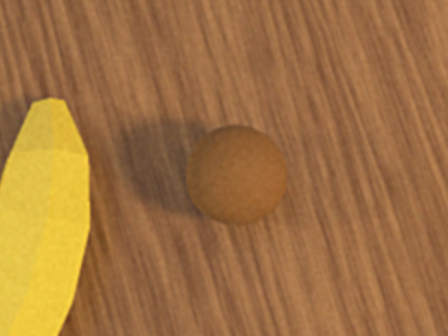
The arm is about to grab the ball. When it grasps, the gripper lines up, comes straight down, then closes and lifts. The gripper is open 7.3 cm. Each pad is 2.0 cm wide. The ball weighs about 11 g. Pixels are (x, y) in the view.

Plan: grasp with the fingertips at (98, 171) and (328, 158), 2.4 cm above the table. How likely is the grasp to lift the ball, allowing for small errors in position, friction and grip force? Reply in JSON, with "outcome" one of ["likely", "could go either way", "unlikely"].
{"outcome": "could go either way"}
